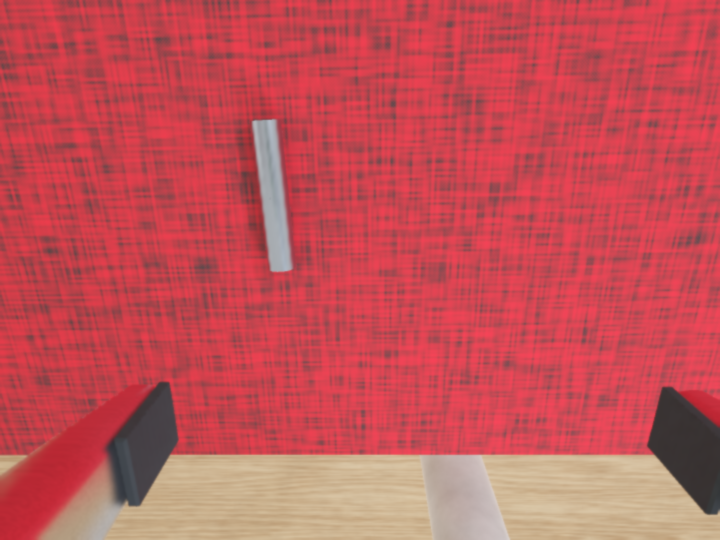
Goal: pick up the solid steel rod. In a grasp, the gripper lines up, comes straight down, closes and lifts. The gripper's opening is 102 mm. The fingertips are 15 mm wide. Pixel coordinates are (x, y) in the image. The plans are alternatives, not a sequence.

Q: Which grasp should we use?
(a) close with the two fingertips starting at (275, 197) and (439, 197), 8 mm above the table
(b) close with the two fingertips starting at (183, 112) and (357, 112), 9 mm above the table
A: (b)

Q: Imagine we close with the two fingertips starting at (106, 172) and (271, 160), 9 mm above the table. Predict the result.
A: A finger hits the solid steel rod on the way in.

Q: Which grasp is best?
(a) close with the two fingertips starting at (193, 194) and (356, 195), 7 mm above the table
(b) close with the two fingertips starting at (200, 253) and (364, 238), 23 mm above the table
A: (a)

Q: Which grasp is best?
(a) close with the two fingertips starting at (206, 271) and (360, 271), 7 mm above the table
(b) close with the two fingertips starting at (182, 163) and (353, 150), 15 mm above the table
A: (a)

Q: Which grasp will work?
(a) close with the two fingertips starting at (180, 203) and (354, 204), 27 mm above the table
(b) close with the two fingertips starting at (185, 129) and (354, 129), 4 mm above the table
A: (b)
